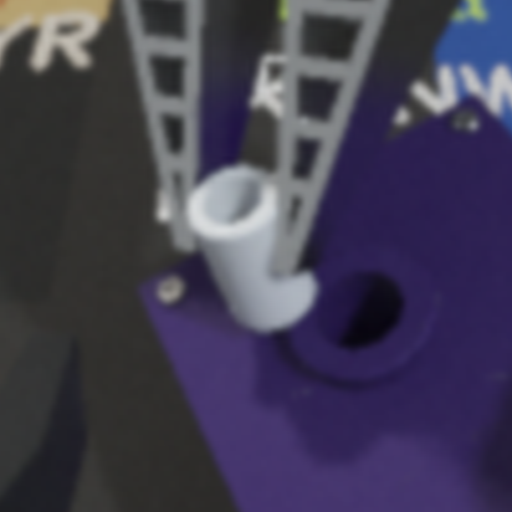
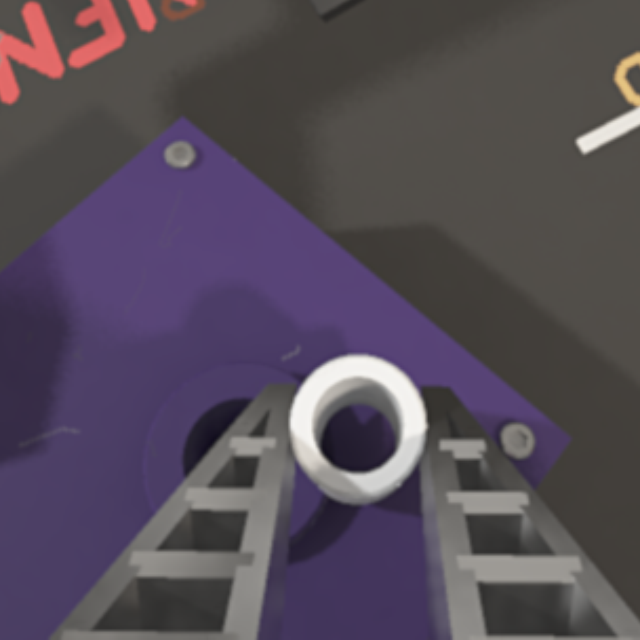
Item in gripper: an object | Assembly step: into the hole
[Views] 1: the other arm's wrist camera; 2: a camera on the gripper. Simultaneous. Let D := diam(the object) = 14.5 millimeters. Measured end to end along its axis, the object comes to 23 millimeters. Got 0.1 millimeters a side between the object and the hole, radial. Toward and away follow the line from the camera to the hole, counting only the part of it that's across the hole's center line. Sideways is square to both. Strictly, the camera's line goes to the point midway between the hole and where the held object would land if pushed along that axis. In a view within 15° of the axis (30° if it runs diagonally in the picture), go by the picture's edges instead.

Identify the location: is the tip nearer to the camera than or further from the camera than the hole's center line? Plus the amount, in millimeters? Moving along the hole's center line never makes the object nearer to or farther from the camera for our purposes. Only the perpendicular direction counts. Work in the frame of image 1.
10.9 mm further
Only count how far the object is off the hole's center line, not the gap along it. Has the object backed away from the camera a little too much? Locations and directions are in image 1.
Yes
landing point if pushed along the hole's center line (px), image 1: (274, 297)
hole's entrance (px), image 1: (359, 309)
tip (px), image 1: (272, 294)
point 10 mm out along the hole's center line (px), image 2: (232, 437)
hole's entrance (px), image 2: (239, 454)
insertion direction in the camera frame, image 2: [-0.04, 0.52, 0.86]
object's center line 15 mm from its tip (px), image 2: (358, 432)
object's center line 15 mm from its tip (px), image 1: (247, 235)
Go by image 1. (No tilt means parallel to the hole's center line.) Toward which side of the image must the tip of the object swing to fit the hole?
Right
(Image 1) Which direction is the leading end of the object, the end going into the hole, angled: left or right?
left
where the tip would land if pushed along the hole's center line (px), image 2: (357, 445)
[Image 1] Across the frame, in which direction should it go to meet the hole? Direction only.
right
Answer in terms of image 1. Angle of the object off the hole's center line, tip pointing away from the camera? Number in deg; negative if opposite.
-3
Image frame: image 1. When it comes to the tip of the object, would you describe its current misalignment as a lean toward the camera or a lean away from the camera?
Toward
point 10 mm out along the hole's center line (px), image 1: (341, 276)
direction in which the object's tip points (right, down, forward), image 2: [-0.01, 0.41, 0.91]
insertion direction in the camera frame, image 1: [0.32, 0.50, 0.80]
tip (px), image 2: (358, 443)
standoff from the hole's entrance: 1.1 mm
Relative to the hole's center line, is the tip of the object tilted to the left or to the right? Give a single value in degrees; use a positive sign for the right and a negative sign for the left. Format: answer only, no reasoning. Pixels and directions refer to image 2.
2
